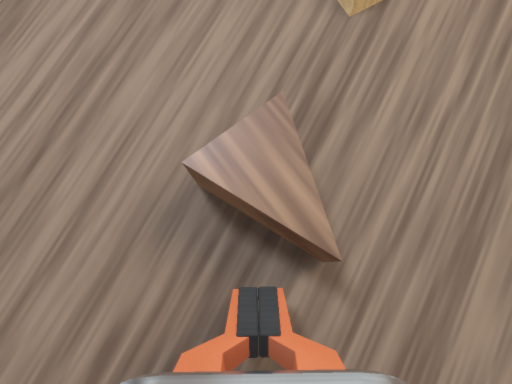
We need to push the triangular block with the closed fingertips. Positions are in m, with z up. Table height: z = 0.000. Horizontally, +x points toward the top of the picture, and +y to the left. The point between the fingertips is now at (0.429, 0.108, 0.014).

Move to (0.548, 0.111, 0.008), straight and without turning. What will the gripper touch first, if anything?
The triangular block

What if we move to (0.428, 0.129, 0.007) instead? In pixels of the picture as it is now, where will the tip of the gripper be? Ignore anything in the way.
(213, 297)

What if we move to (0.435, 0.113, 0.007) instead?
(247, 281)

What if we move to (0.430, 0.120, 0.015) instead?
(231, 294)

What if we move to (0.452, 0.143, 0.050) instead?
(161, 239)
